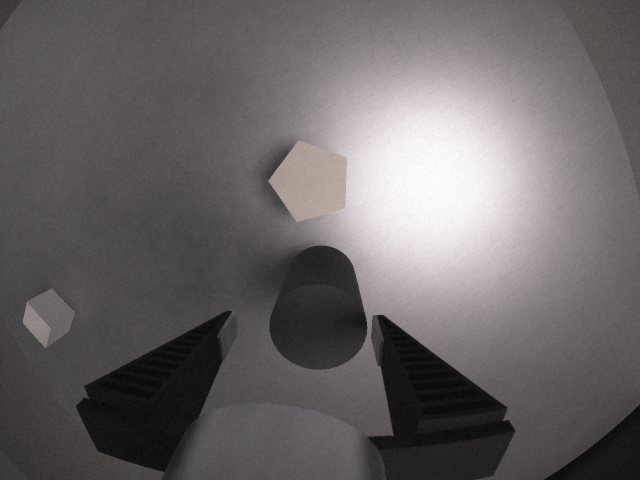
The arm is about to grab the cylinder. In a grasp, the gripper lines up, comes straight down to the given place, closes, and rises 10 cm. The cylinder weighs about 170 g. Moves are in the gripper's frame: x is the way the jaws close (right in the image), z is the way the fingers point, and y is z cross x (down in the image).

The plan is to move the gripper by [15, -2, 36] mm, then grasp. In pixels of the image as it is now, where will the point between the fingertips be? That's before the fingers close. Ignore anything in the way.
[331, 296]

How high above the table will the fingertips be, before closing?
55 mm

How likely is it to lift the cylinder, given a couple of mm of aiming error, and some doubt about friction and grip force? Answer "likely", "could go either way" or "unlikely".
could go either way

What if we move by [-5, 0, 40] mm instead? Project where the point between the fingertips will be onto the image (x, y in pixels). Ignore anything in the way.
[300, 296]

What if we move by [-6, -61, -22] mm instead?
[282, 213]

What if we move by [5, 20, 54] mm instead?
[317, 314]

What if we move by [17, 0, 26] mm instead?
[335, 305]
